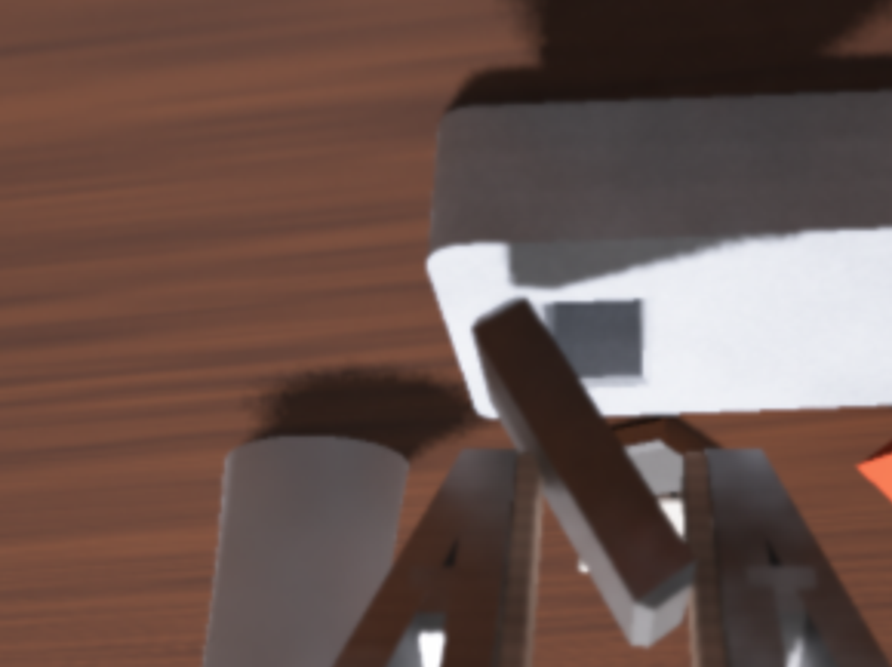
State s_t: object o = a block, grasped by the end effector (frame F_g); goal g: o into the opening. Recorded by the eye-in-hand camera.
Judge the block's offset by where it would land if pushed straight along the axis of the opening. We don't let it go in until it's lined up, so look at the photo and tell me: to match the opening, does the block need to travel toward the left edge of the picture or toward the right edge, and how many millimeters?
Toward the right edge, 8 mm
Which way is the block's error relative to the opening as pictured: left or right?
Left
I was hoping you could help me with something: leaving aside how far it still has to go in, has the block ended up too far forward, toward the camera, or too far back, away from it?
forward
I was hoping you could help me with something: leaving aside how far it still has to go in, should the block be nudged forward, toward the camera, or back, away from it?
back
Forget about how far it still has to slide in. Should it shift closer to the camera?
No
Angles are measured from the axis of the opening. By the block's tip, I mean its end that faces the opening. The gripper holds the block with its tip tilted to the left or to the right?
The tip is tilted to the left.
